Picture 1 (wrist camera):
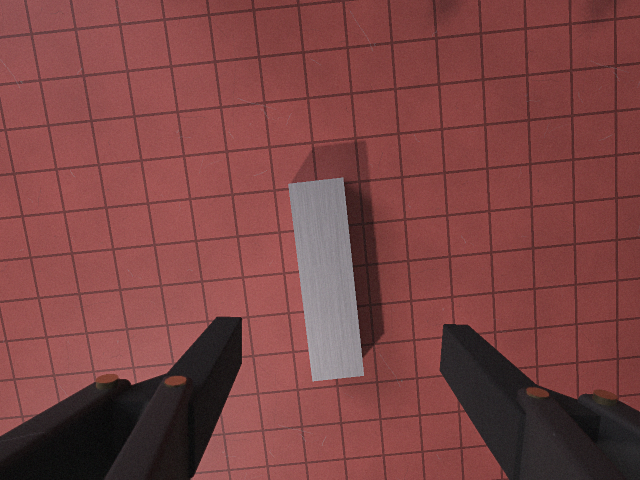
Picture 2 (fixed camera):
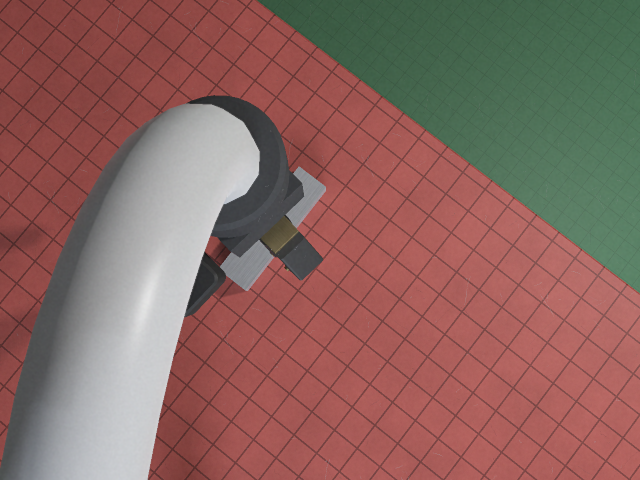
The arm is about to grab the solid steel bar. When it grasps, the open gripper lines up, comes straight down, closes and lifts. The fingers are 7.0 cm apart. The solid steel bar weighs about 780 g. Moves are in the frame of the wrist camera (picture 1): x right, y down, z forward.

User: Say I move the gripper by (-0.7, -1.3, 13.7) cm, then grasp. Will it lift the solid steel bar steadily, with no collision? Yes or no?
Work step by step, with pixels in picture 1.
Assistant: Open fingertips: (267, 274) and (373, 277)
Their height above the table: 0.7 cm
Way in: clear.
The fingers overlap it by 1.7 cm from their tips.
Width at the pads: 3.5 cm
Once gripped, the pads press on it about 5° from head-on.
Weight: about 780 g
Center of mass: (327, 278), 0.1 cm horizontally from the middle of where it's gripped
The pads can hold that.
Answer: Yes

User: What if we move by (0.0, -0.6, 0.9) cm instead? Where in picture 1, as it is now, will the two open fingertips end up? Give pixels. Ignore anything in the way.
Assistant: (246, 320) and (434, 327)

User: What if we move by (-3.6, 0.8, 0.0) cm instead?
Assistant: (138, 363) and (338, 369)

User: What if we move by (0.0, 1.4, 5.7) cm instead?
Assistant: (263, 343) and (408, 347)

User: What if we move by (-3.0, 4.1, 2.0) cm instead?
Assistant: (174, 432) and (351, 438)
